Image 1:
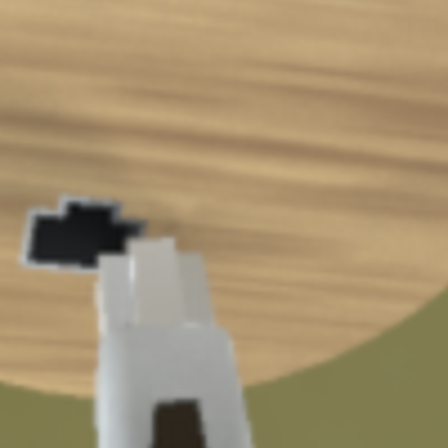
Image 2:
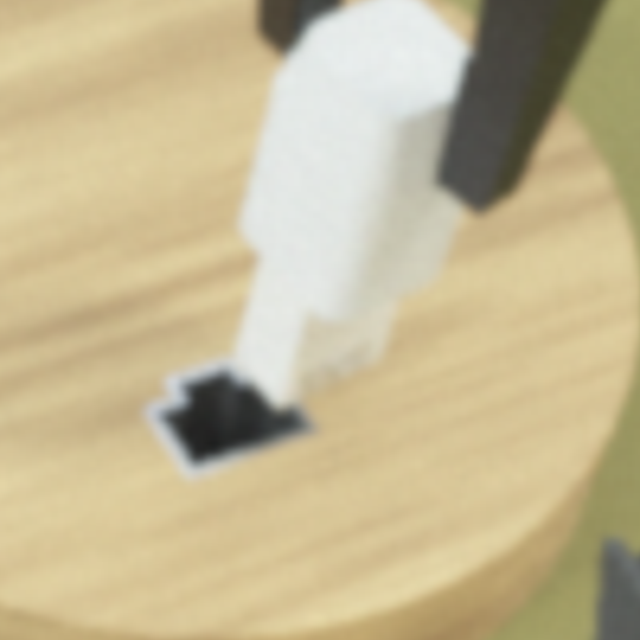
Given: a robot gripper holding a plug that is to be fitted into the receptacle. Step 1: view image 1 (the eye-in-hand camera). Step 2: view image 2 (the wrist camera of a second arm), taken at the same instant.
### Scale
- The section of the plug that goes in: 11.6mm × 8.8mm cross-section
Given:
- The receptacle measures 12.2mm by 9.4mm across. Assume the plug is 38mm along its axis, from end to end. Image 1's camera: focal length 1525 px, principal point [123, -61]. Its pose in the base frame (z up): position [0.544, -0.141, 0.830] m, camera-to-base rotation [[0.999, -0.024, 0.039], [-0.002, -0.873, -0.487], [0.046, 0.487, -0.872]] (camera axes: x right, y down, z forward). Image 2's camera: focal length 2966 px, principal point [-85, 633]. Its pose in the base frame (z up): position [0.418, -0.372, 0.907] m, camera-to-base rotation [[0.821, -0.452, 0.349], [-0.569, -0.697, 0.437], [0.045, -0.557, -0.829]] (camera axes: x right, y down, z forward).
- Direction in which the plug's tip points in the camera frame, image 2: [-0.08, 0.57, 0.82]
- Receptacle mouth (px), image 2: [231, 420]
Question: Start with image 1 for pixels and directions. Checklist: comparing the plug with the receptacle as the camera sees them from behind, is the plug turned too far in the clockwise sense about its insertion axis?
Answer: No
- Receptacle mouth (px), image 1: [83, 243]
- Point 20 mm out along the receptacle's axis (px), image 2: [263, 277]
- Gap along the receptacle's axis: 5 mm
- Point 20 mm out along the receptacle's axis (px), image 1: [87, 370]
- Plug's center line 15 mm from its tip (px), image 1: [162, 373]
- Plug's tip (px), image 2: [307, 360]
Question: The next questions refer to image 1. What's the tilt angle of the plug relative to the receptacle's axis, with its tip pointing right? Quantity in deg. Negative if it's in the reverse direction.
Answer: -2
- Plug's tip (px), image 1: [148, 275]
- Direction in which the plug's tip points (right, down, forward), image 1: [-0.08, -0.49, 0.87]
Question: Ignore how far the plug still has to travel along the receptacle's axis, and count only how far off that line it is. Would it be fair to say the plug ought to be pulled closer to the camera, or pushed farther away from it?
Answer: pulled
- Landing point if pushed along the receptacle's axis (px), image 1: [146, 246]
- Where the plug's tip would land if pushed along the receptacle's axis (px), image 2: [299, 393]
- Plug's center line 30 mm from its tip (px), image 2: [374, 127]
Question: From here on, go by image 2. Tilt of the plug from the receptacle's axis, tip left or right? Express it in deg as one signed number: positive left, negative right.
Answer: +2
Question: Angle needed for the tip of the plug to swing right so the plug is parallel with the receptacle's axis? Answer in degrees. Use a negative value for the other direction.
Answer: +2
